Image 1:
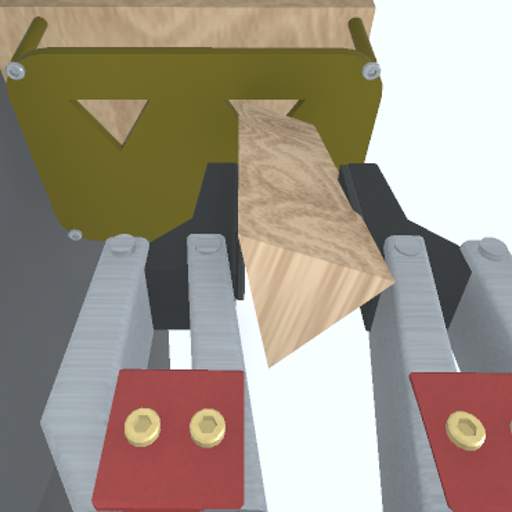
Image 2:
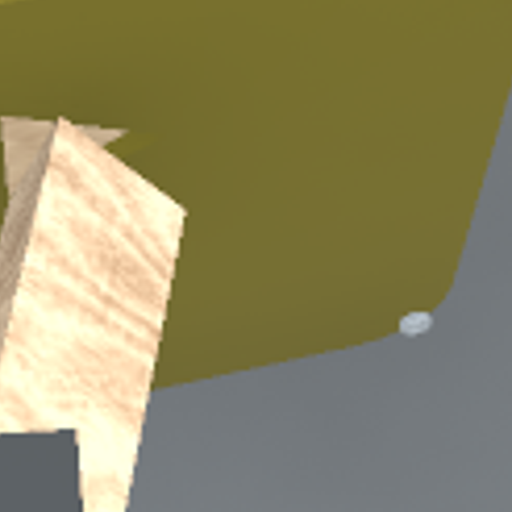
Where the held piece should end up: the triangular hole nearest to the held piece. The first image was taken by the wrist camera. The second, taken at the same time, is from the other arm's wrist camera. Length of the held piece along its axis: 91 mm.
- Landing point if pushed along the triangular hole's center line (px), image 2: (76, 147)
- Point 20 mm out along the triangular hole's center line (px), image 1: (266, 160)
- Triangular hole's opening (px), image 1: (263, 118)
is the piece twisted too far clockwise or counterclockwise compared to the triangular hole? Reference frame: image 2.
clockwise
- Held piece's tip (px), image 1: (269, 133)
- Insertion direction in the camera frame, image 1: [-0.01, -0.72, 0.69]
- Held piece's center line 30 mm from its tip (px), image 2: (38, 372)
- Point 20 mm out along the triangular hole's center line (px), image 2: (92, 281)
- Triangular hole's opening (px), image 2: (59, 157)
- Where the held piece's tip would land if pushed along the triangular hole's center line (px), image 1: (268, 124)
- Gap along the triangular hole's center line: 0.0049 m
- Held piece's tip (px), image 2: (84, 176)
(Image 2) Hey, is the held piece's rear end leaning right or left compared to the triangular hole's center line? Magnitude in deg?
Left, 24.4°
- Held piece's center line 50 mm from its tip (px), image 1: (280, 193)
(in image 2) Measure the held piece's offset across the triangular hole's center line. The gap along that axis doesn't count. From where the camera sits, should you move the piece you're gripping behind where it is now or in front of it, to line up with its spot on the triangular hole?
Behind
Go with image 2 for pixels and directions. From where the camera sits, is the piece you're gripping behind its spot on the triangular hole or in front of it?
In front
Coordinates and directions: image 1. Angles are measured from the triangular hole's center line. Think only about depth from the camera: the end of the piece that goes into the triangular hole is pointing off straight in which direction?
Away from the camera
